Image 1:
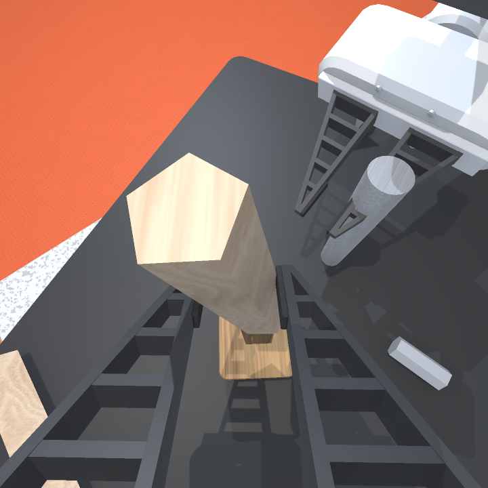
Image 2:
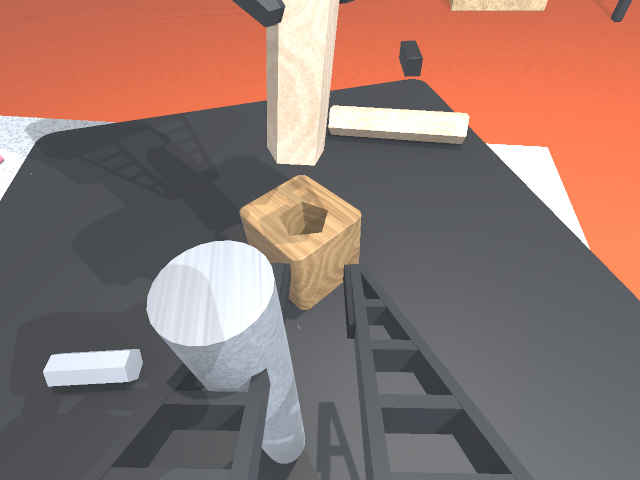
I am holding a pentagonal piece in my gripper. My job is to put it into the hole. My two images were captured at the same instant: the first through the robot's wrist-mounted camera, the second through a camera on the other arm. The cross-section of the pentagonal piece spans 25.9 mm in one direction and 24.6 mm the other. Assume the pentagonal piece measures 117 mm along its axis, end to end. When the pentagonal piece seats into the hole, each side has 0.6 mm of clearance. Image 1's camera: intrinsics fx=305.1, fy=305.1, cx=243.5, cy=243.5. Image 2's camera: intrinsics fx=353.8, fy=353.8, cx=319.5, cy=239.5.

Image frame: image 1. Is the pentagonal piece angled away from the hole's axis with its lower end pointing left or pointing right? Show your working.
Lower end at (262, 312)
50 mm back along its center line: (245, 290)
If it were straight, that would be at (269, 288)
The difference has a component of 24.3 px left
At about 2.54 px/mm, that's 24.3 / 2.54 = 9.6 mm
Its back end leans asin(9.6 / 50) = 11° that way, so its lower end points right
So: right

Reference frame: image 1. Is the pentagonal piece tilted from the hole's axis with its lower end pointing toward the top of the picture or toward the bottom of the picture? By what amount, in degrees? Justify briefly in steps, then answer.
Lower end at (262, 312)
50 mm back along its center line: (245, 290)
If it were straight, that would be at (269, 288)
The difference has a component of 1.6 px toward the bottom of the picture
At about 2.48 px/mm, that's 1.6 / 2.48 = 0.6 mm
Its back end leans asin(0.6 / 50) = 1° that way, so its lower end points toward the top of the picture
So: up, 1°

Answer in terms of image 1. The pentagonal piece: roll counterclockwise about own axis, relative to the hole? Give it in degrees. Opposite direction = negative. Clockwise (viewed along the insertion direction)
-3
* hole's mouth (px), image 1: (257, 325)
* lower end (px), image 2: (295, 152)
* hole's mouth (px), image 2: (303, 218)
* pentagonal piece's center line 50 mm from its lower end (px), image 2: (302, 23)
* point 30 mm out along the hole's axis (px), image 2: (298, 173)
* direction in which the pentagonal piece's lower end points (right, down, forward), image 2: [-0.09, 0.76, 0.64]
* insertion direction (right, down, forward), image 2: [0.05, 0.67, 0.74]
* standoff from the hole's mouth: 42.3 mm
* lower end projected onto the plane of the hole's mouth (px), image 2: (303, 220)
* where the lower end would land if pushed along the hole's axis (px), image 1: (258, 324)

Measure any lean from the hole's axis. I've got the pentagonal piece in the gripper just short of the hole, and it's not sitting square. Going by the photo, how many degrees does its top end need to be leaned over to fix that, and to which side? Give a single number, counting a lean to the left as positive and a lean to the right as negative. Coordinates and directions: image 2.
9°

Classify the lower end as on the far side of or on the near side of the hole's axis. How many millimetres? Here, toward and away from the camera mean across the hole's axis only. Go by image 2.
near side, 0.9 mm
